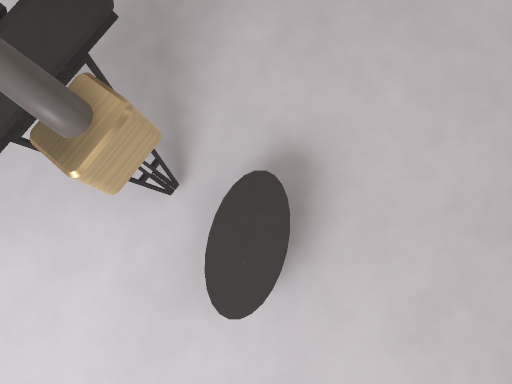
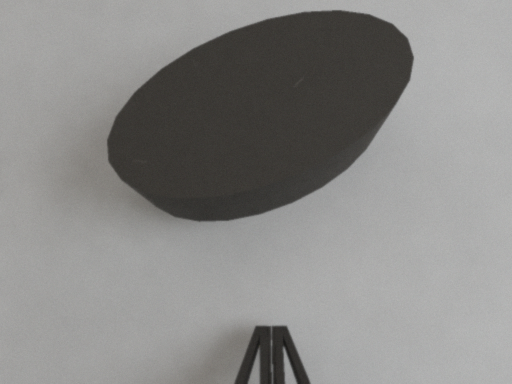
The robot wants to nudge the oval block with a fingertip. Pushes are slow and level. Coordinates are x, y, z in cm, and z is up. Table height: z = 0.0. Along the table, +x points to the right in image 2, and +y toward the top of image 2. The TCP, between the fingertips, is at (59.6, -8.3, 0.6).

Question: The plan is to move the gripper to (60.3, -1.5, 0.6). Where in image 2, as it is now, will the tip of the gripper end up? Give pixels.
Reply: (288, 139)

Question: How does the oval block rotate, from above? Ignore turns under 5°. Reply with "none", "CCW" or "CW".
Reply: CCW

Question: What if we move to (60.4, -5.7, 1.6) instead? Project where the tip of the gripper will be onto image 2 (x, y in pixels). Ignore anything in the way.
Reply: (295, 246)
